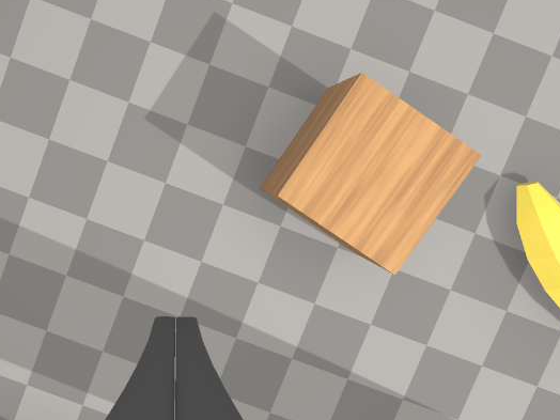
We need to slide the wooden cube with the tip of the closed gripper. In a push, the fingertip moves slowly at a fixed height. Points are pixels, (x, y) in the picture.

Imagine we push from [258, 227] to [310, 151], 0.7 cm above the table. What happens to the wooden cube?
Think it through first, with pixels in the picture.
In the picture, it goes mostly up.
The center of mass is at [358, 173]. Projected to the push's height, it's at [345, 172].
The push's line passes left of the center of mass.
Pushing up, left of the center of mass, turns it clockwise.
Answer: It slides, and turns clockwise by about 20° (seen from above).
